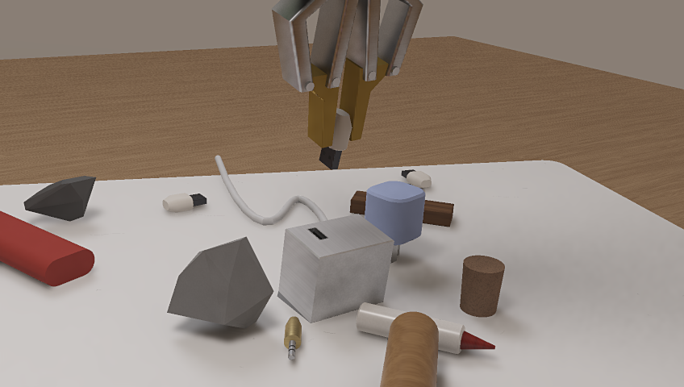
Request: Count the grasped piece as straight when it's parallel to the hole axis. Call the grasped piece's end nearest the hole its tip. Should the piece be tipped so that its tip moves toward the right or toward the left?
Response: Its tip should move toward the right.
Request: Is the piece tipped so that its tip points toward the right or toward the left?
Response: Its tip points toward the left.
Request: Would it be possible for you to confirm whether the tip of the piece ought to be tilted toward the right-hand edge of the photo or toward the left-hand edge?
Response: It ought to be tilted toward the right-hand edge.
